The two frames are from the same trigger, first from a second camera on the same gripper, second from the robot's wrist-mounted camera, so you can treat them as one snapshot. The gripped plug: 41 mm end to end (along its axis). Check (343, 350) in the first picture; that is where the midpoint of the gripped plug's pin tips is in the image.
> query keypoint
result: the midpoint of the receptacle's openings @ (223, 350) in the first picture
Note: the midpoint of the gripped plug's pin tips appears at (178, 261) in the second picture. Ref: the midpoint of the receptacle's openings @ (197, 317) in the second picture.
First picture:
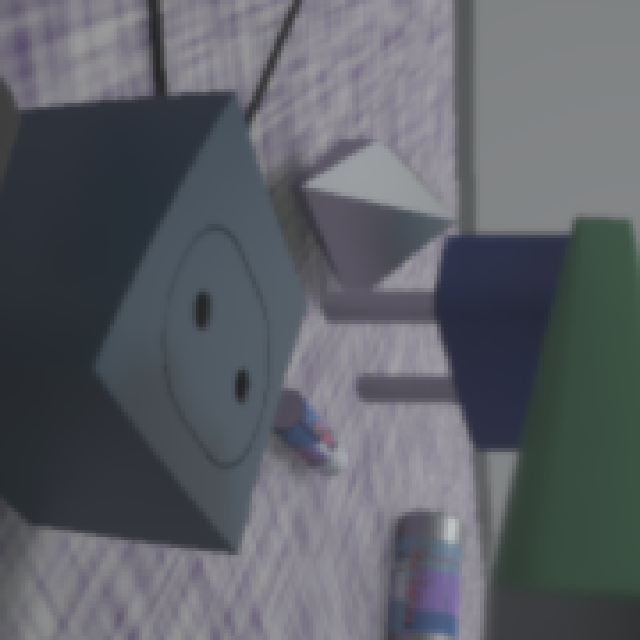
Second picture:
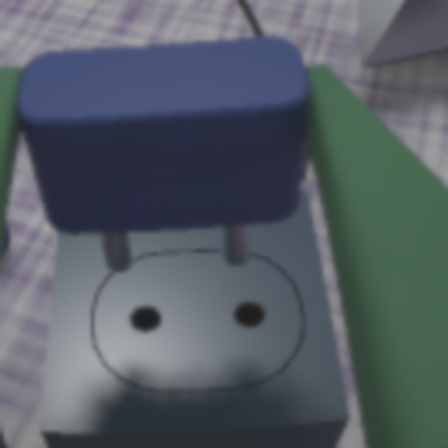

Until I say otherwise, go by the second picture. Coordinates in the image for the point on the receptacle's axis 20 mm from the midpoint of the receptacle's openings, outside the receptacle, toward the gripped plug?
(199, 257)

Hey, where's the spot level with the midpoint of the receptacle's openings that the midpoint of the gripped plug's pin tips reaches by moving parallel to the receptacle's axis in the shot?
(178, 325)

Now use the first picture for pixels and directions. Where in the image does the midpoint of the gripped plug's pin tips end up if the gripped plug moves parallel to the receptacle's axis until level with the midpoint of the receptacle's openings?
(213, 344)

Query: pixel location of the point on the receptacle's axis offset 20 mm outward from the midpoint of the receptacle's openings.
(342, 355)

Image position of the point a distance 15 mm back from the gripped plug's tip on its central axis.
(443, 350)

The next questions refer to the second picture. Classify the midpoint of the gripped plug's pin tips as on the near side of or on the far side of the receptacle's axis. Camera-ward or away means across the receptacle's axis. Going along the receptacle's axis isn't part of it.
near side

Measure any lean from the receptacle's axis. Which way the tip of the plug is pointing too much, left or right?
It points too much to the right.

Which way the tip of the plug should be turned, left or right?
It should be turned to the left.

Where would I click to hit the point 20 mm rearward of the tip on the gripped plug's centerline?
(171, 183)

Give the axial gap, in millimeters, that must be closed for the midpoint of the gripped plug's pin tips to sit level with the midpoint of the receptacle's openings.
21.3 mm
